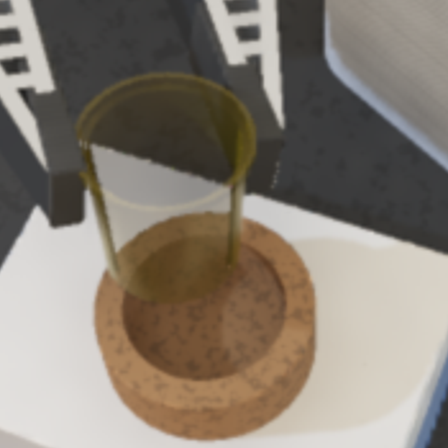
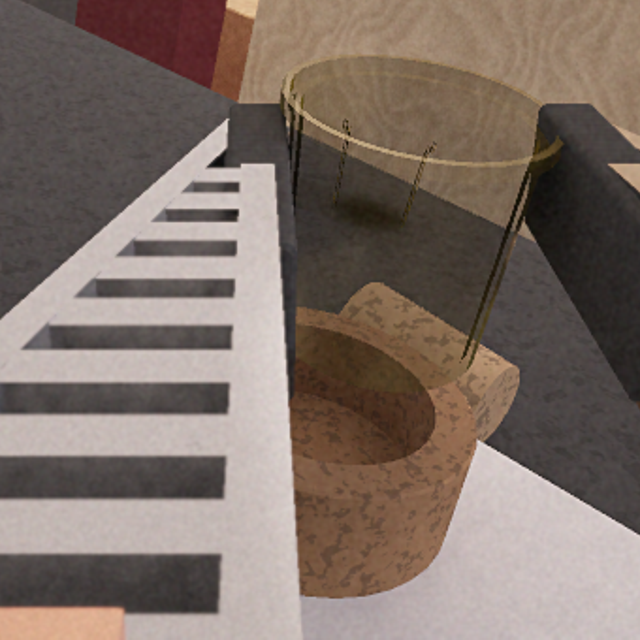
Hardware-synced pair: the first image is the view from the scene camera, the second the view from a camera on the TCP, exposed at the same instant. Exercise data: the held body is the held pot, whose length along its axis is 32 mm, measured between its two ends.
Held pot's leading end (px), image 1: [172, 247]
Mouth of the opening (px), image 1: [203, 305]
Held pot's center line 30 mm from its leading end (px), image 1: [164, 146]
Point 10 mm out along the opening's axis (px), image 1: [200, 281]
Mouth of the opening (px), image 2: [320, 386]
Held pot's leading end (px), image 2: [374, 325]
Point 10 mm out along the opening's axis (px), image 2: [335, 327]
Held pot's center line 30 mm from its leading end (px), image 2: [418, 118]
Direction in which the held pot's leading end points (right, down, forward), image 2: [-0.12, 0.88, 0.45]
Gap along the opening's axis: 15 mm
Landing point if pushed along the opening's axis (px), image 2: [348, 417]
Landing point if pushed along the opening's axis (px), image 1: [179, 284]
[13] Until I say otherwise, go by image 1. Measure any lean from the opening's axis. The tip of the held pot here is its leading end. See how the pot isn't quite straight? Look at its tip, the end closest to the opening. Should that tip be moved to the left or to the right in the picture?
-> Right
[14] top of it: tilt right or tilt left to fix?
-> left
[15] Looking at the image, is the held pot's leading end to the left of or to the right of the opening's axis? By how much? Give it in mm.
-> Left, 4 mm
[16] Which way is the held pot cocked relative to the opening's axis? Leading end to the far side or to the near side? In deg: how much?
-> Near side, 5.8 deg
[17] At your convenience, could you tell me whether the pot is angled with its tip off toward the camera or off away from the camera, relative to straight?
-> Toward
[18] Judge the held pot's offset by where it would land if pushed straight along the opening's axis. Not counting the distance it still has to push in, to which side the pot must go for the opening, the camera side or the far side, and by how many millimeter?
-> To the camera side, 6 mm.
